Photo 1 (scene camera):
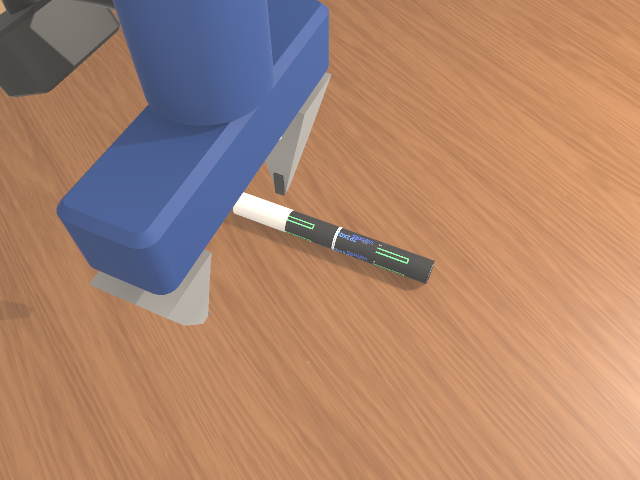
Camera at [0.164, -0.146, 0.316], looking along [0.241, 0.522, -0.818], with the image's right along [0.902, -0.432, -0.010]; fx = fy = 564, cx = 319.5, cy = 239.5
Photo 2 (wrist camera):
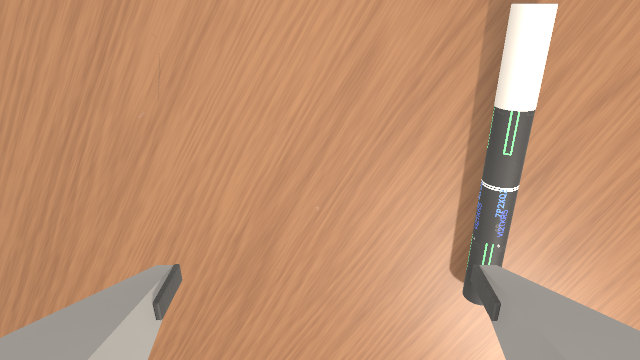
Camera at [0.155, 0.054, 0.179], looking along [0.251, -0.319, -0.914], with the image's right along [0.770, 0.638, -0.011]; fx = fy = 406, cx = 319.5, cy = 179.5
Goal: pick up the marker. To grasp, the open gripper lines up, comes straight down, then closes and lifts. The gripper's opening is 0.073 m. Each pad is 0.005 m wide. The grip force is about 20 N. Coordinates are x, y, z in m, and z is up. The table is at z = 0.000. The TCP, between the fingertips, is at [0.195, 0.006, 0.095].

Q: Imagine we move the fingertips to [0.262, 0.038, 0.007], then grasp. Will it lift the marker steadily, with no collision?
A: Yes.
